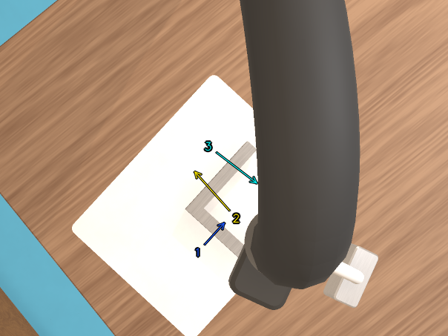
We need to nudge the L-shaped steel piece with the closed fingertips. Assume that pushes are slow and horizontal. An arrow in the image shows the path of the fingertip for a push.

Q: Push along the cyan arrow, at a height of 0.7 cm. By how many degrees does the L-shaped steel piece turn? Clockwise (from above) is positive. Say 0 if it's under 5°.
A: 37
